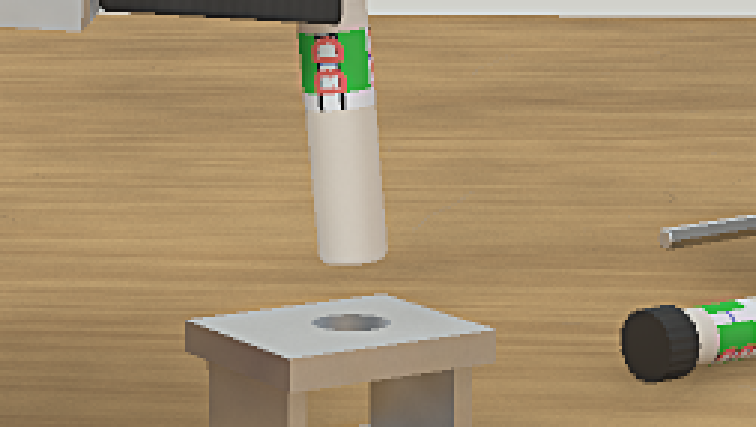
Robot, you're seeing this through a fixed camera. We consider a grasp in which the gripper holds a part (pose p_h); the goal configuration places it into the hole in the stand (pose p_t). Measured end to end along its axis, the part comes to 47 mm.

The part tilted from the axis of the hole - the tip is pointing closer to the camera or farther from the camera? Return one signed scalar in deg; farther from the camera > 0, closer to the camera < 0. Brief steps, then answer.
If it were straight, the part would be seen about 79° from end-on
It's seen about 79° from end-on
Its top leans 79 - 79 = 0°
So: 0

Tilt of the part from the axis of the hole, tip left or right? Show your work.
Tip at (353, 258)
30 mm back along its center line: (335, 57)
If it were straight, that would be at (353, 56)
The difference has a component of 17.7 px left
At about 6.86 px/mm, that's 17.7 / 6.86 = 2.6 mm
Its top leans asin(2.6 / 30) = 5° that way, so its tip points right
So: Right

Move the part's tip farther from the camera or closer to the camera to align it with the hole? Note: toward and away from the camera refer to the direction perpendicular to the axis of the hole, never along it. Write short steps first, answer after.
Tip at (353, 258), hole at (351, 322)
Gap along the axis ≈ 10.5 mm
Pushed straight in, it lands at (354, 327)
Its miss has a component of 5.2 px closer to the camera
Scale that way ≈ 1.48 px/mm
Offset = 5.2 / 1.48 = 3.5 mm
So: Farther
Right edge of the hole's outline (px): (391, 322)
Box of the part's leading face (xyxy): [322, 251, 385, 264]
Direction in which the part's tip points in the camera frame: [0.10, 0.99, 0.12]
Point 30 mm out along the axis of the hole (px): (350, 124)
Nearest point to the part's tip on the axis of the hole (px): (351, 253)
